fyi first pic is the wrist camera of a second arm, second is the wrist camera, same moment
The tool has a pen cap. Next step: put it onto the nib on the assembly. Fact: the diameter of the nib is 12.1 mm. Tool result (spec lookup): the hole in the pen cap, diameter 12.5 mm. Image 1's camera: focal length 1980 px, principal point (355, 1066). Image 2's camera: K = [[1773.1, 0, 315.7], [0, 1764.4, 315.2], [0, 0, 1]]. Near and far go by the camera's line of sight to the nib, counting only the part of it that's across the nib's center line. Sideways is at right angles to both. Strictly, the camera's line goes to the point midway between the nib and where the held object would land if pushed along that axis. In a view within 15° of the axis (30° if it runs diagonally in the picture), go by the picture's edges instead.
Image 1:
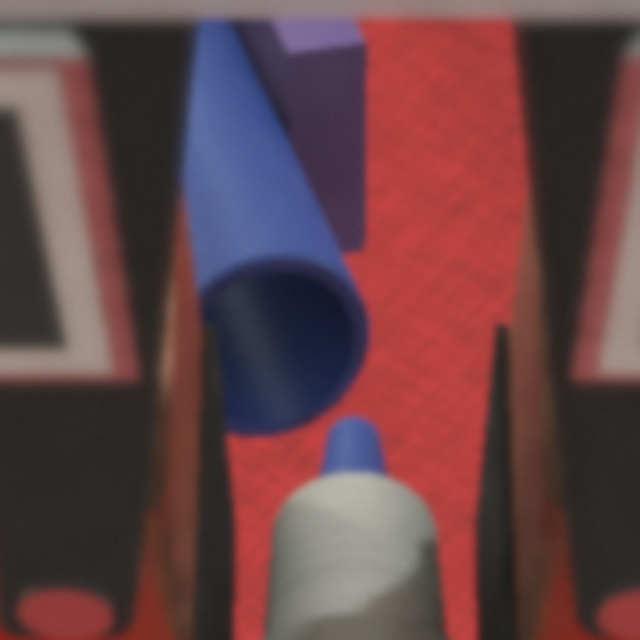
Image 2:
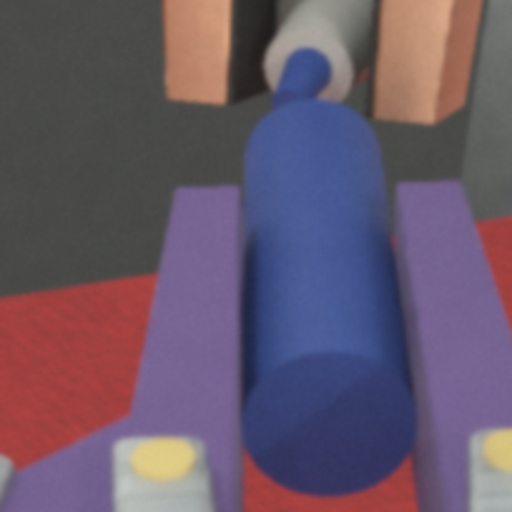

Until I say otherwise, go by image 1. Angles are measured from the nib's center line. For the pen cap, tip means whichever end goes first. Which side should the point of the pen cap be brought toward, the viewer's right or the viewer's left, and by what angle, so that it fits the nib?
The viewer's left, 15°
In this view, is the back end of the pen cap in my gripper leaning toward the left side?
Yes
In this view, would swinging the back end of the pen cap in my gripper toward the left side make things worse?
Yes
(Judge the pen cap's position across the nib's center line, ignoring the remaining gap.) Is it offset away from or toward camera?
Away
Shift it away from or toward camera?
Toward
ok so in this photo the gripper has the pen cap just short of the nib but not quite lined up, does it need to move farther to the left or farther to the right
farther to the right
